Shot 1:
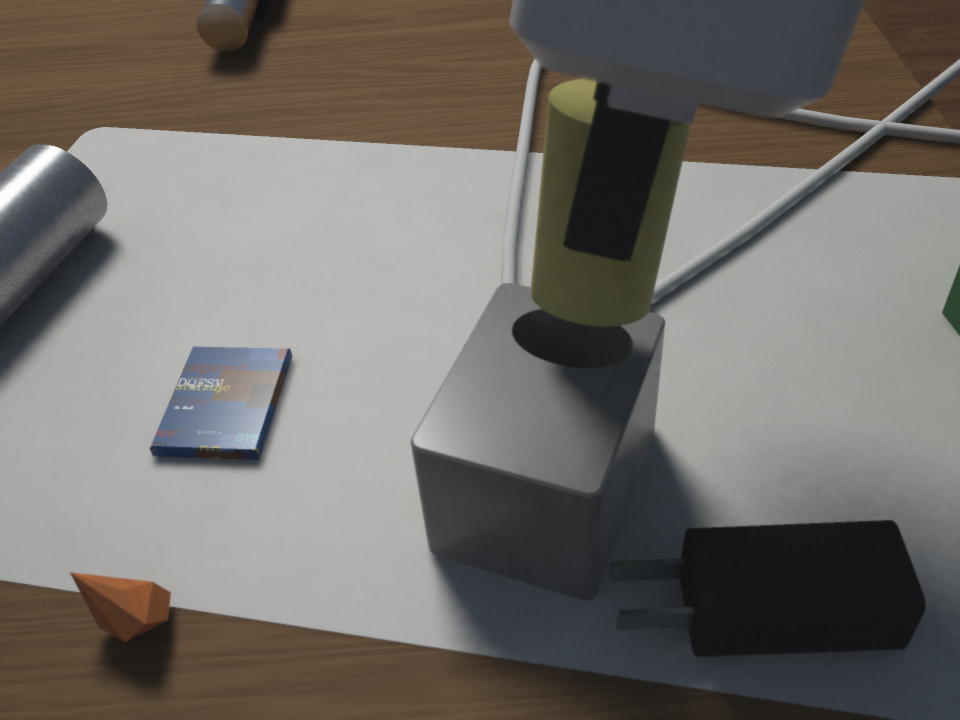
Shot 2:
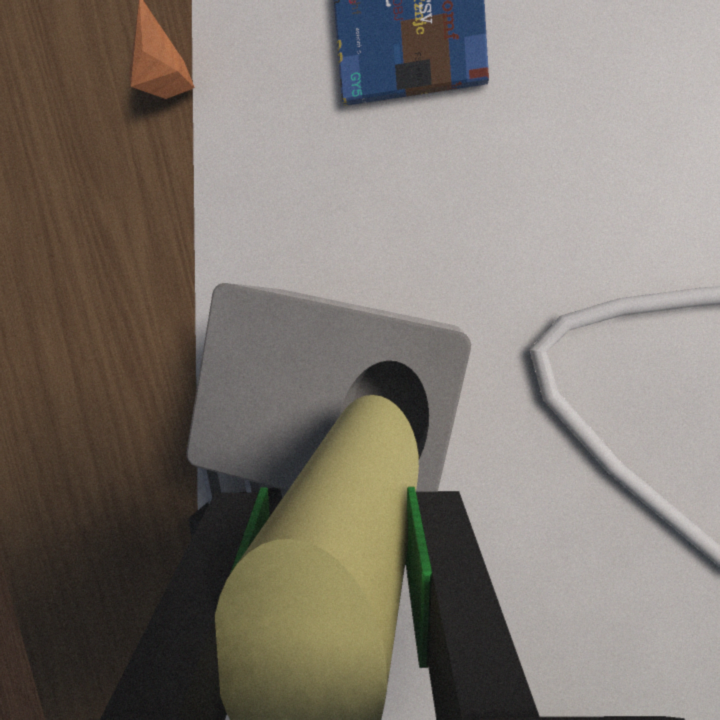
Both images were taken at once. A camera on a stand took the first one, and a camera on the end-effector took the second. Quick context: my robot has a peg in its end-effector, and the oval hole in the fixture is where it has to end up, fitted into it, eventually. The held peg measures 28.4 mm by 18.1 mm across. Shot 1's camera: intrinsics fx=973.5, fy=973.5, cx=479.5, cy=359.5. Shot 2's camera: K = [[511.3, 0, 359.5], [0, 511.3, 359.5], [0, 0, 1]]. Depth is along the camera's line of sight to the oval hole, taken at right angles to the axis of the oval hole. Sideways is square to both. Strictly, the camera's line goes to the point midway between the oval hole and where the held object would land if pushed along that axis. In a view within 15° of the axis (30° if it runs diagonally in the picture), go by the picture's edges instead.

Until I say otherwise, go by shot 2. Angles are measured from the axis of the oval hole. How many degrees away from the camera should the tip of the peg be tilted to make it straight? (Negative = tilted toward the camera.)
5°

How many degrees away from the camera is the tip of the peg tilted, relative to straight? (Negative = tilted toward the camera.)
-5°

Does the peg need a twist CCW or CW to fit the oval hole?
It needs an 11° twist CW.

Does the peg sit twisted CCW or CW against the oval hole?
It sits twisted 11° CCW.

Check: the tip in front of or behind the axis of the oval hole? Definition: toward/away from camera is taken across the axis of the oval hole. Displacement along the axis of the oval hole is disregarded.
Behind

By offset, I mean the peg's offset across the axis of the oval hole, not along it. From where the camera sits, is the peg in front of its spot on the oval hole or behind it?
behind
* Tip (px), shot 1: (590, 298)
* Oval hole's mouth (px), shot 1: (571, 336)
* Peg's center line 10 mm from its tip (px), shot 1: (595, 266)
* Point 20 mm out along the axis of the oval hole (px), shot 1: (572, 274)
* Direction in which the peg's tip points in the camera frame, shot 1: [-0.03, 0.68, 0.73]
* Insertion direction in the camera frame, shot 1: [0.06, 0.70, 0.71]
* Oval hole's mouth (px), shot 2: (382, 427)
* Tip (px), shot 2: (373, 463)
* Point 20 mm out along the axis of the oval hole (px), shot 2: (370, 452)
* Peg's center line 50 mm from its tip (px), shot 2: (304, 649)
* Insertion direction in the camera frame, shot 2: [0.15, -0.10, 0.98]
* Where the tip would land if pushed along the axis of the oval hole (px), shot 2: (380, 445)
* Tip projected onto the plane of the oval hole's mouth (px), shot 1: (589, 339)

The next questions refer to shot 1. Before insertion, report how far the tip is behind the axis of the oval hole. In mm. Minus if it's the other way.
-1

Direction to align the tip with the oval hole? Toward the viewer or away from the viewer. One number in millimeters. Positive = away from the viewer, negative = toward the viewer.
1
